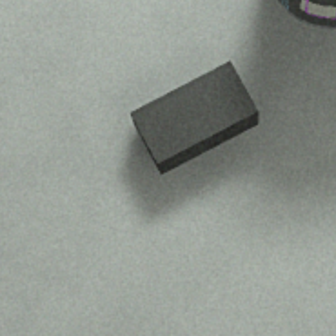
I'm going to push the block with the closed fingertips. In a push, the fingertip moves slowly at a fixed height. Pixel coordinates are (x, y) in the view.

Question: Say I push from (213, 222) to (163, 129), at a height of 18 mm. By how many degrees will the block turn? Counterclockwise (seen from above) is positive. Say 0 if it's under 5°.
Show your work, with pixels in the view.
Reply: In the view, it goes mostly up.
The center of mass is at (195, 118).
The push's line passes left of the center of mass.
Pushing up, left of the center of mass, turns it clockwise.
Answer: -44
